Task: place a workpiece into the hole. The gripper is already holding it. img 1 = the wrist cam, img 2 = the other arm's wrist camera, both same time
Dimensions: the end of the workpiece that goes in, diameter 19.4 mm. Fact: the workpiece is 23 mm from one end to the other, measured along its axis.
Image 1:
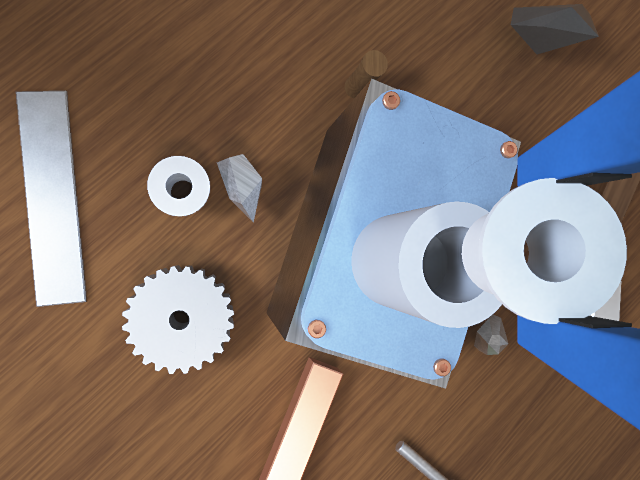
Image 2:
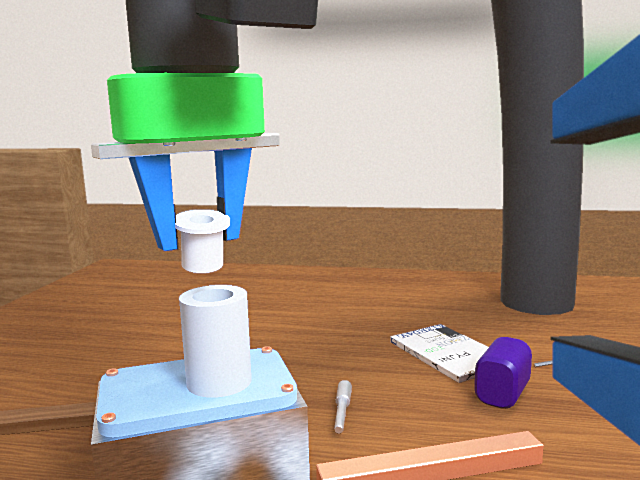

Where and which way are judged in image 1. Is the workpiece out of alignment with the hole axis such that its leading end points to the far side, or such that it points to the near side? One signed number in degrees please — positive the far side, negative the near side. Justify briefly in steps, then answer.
If it were straight, the workpiece would be seen about 32° from end-on
It's seen about 22° from end-on
Its tail end leans 32 - 22 = 10° to the near side, so its leading end points to the far side
So: +10
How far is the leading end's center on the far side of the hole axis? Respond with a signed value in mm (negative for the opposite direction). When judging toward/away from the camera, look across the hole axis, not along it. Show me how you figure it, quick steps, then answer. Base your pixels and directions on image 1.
Image 1: leading end at [504, 253], hole at [458, 264]
Image 2: leading end at [202, 264], hole at [213, 295]
Let g be the gap along the axis, d the offset away from image 1's camera, and s the offset downward in image 1
s ≈ -3.2 mm
In image 1 it looks 9.8 mm out along the axis: 0.46 g + 0.89 d + 0.02 s = 9.8
In image 2 it looks 15.3 mm out along the axis: 0.95 g + 0.29 d + 0.12 s = 15.3
Solving: g = 15.6 mm, d = 3.0 mm
So: +3.0
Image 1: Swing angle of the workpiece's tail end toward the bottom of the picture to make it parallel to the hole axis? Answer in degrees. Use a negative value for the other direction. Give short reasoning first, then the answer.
Leading end at [504, 253]
20 mm back along its center line: [546, 251]
If it were straight, that would be at [564, 253]
The difference has a component of 1.8 px toward the top of the picture
At about 5.39 px/mm, that's 1.8 / 5.39 = 0.3 mm
Its tail end leans asin(0.3 / 20) = 1° that way, so its leading end points toward the bottom of the picture
So: +1
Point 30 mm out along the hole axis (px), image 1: [530, 269]
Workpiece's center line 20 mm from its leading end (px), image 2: [201, 225]
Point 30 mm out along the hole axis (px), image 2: [209, 235]
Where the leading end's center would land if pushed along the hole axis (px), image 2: [204, 294]
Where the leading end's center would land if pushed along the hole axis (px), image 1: [470, 252]
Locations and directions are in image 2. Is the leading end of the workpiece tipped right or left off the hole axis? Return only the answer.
Left
